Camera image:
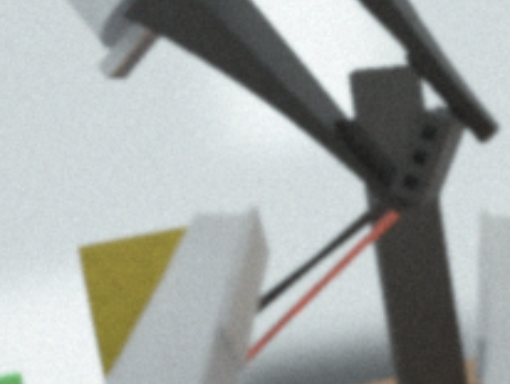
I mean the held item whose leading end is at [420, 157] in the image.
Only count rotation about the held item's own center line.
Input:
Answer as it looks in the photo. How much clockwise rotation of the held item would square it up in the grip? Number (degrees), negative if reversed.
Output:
27

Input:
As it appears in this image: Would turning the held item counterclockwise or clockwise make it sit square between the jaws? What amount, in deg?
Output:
27° clockwise

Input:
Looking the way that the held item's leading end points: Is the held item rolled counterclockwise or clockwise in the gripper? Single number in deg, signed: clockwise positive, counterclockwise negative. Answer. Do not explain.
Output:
27
